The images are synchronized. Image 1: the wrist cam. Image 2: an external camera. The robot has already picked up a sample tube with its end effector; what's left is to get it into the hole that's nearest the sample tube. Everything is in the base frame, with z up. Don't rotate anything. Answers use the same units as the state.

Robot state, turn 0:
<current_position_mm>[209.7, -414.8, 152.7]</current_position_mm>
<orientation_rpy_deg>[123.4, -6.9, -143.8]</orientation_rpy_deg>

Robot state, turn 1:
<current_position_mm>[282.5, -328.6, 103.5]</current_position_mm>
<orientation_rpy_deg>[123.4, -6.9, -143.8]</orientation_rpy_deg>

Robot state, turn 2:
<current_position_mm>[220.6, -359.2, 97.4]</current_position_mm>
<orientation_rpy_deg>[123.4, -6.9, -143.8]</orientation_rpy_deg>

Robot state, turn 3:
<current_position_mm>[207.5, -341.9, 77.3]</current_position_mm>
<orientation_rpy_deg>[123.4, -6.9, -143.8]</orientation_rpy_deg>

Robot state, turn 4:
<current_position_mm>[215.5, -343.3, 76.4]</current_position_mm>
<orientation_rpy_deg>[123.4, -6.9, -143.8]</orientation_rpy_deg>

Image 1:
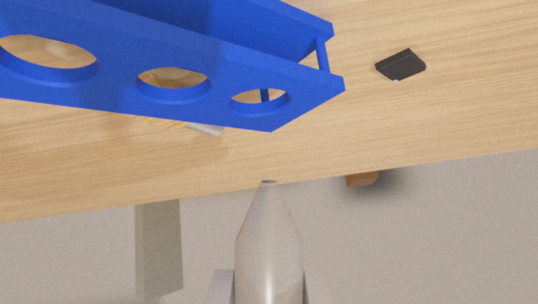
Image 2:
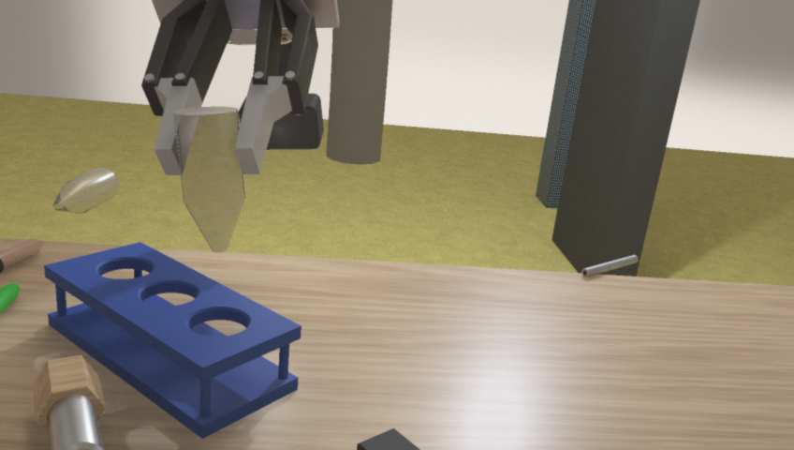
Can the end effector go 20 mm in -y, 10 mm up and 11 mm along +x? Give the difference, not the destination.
[11.0, -20.0, 10.0]
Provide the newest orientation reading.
[123.4, -6.9, -143.8]
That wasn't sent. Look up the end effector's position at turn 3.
[207.5, -341.9, 77.3]
